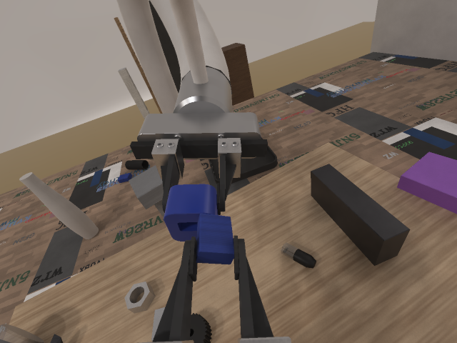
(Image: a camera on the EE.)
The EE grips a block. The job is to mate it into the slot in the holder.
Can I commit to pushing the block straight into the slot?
No. Swing the block's rear end 3 deg left and 11 deg farther from the camera, pivoting on its leading end. Roll it 16 deg counterclockwise, as seen from its rear end. Shift the block 10.7 mm left and 9.8 mm farther from the camera. Then guide it straight in.

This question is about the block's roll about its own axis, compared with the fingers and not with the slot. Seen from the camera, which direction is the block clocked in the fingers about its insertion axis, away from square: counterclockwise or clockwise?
clockwise

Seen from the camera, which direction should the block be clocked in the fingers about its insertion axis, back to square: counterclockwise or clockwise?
counterclockwise

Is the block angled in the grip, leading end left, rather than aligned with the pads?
yes

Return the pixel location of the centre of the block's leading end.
(213, 220)

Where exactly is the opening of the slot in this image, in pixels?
(194, 226)

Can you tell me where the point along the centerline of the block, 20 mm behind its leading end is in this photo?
(215, 252)

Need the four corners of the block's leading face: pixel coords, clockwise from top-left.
(200, 213), (231, 216), (226, 227), (197, 224)

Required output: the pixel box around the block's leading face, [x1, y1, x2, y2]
[197, 213, 231, 227]

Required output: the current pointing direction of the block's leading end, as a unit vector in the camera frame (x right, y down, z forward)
[-0.10, -0.60, 0.79]

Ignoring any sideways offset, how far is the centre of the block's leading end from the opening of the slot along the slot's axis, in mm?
1.2 mm

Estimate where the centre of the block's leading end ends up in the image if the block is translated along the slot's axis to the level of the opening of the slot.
(214, 218)
